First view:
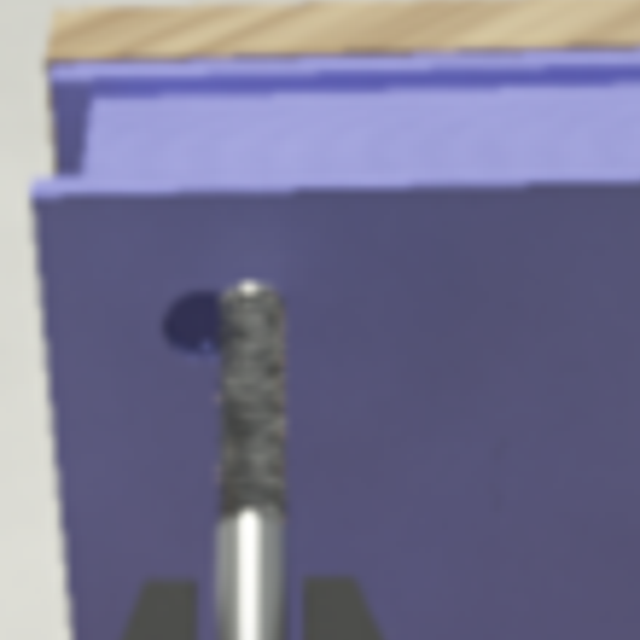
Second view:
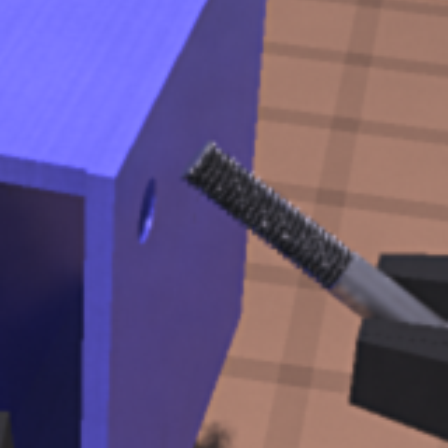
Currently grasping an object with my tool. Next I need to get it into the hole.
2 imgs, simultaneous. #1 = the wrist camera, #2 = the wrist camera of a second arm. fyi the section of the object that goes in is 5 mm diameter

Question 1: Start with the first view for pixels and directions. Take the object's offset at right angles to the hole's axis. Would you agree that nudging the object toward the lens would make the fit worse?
Yes
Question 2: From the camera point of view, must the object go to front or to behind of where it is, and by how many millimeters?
To behind, 4.4 mm
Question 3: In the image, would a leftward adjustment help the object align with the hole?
Yes
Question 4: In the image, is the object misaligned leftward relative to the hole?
No
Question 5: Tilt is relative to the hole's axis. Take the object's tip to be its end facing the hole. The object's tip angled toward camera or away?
toward
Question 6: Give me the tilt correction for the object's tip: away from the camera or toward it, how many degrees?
Away from the camera, 33°
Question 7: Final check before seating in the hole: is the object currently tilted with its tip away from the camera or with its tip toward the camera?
It is tilted with its tip 33° toward the camera.
